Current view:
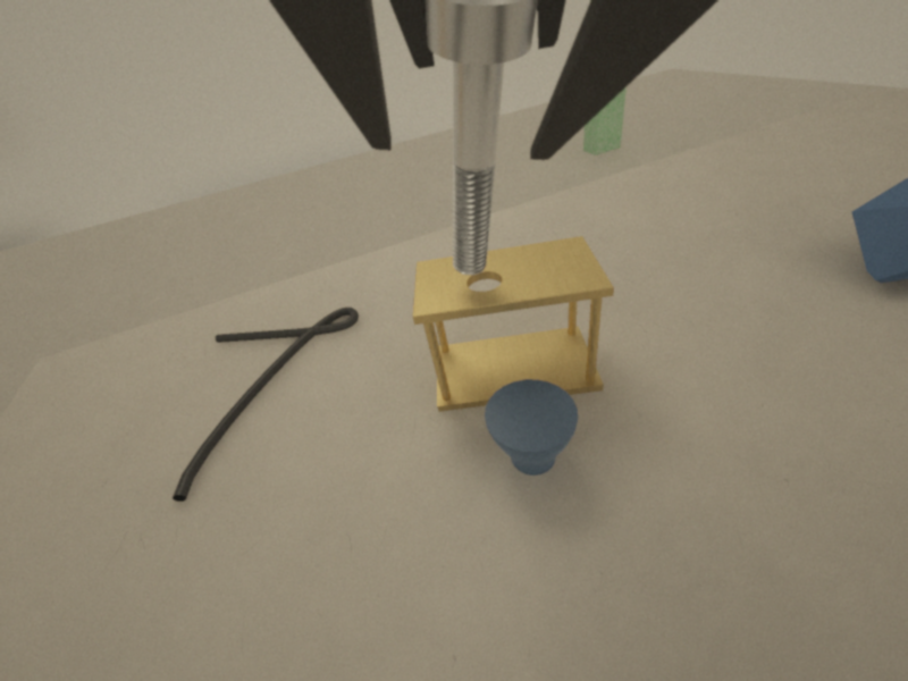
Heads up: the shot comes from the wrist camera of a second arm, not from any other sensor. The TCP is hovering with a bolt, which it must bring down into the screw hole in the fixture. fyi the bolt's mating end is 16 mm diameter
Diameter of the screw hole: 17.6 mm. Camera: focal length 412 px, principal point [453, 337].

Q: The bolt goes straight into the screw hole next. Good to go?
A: No. Tilt the bolt's top 8° left and 15° away from the camera, pivoting on its tip. Shift the bolt 5.7 mm right and 1.3 mm away from the camera. Then guide it straight in.
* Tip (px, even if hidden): [469, 264]
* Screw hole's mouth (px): [484, 281]
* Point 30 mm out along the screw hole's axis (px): [476, 223]
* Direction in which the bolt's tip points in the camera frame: [0.00, 0.58, 0.81]
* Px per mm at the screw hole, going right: 2.1
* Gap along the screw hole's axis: 11.2 mm
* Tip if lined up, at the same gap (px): [481, 260]
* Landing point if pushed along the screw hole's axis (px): [472, 284]
